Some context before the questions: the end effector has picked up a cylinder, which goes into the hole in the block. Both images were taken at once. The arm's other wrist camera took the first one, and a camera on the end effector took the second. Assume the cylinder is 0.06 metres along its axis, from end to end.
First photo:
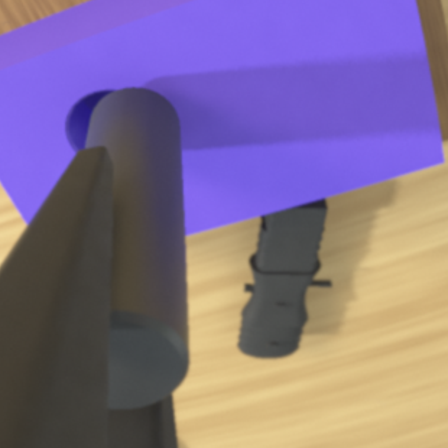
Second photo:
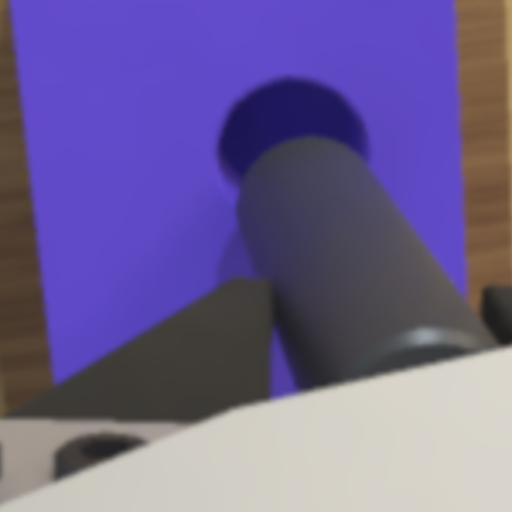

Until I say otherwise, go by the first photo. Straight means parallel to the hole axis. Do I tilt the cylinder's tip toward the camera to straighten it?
Yes.

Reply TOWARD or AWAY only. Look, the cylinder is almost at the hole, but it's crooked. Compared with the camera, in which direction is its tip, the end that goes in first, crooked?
AWAY

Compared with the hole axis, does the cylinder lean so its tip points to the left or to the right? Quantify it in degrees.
0°

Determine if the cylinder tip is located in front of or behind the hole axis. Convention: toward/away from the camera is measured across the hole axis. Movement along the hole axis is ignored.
in front

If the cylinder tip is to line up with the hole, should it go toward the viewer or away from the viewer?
away

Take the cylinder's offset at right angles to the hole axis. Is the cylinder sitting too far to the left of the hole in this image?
No

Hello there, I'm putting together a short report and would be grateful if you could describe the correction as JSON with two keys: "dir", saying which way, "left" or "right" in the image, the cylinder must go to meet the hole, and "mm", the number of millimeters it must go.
{"dir": "left", "mm": 4}
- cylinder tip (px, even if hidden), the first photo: (135, 126)
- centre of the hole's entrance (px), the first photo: (112, 130)
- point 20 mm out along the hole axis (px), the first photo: (103, 195)
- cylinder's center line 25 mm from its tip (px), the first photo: (129, 200)
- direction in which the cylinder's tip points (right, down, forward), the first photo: [0.08, -0.52, 0.85]
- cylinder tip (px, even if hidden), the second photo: (307, 205)
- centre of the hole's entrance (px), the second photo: (291, 154)
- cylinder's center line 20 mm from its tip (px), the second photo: (337, 262)
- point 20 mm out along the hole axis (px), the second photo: (302, 195)
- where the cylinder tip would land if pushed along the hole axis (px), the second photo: (305, 198)
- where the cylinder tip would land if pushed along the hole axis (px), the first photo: (136, 116)

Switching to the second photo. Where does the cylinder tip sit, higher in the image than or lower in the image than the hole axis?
lower
